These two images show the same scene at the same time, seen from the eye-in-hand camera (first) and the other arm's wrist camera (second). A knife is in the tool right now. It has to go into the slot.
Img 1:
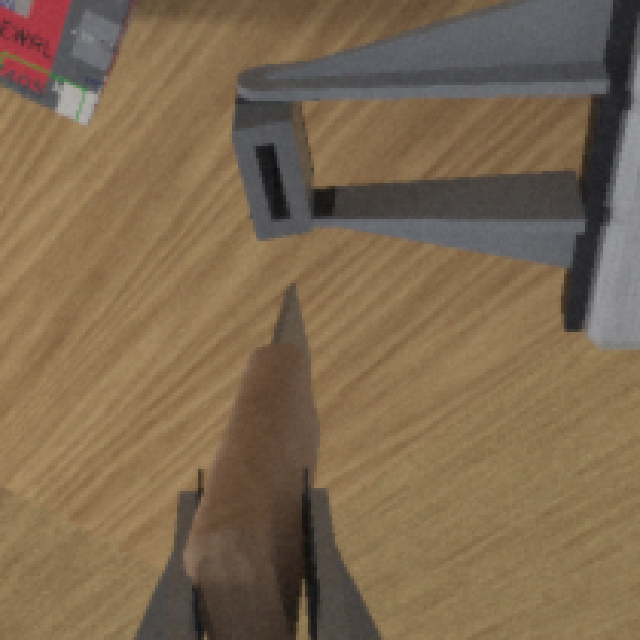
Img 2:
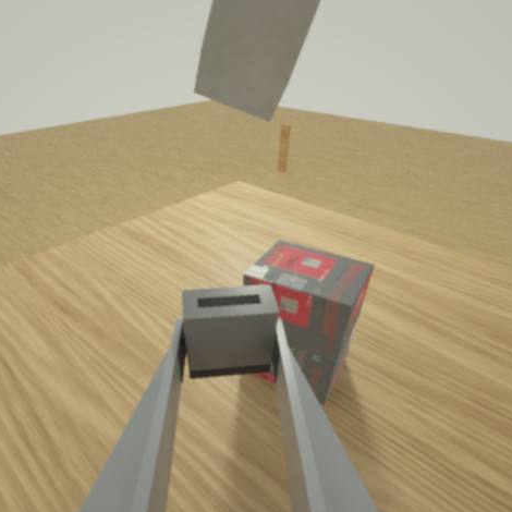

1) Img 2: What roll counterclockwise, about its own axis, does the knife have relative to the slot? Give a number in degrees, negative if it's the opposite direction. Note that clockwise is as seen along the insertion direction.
2.0
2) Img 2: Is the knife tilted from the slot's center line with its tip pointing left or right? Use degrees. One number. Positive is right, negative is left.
-19.3
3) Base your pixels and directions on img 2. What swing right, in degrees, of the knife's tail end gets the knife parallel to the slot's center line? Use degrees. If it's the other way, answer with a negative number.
-19.3
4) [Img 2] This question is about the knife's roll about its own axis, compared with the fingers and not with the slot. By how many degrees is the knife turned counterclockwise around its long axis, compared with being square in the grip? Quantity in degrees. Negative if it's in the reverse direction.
12.1
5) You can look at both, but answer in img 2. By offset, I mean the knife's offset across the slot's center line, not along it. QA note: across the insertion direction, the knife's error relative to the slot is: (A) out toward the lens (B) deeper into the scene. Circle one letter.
A
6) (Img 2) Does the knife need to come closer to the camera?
No.
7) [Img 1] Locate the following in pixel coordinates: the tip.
[301, 321]
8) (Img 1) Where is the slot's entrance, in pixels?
[273, 183]
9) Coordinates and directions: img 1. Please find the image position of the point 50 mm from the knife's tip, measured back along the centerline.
[283, 402]
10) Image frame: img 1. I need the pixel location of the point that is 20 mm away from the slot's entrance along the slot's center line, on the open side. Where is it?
[270, 222]
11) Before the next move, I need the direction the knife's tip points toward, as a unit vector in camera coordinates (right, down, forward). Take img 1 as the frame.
[0.12, -0.47, 0.87]
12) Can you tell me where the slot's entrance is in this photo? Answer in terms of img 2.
[229, 300]
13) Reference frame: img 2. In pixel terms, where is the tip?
[233, 107]
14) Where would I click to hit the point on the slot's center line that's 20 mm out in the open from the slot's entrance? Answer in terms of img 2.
[229, 255]
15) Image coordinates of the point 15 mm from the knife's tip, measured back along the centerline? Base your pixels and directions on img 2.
[258, 26]
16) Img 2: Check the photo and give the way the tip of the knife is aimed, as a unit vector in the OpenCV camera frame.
[-0.34, 0.70, 0.63]
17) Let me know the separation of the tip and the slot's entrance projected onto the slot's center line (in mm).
65.0 mm
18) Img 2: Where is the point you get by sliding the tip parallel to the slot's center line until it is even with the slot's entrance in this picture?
[229, 316]
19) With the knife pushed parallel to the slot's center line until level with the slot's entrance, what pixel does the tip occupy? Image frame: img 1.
[304, 180]
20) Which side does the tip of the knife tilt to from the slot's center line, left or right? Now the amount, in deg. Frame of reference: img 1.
right, 4.1 degrees
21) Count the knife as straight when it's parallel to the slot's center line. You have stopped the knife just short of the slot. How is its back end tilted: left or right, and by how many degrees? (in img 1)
Left, 4.1°
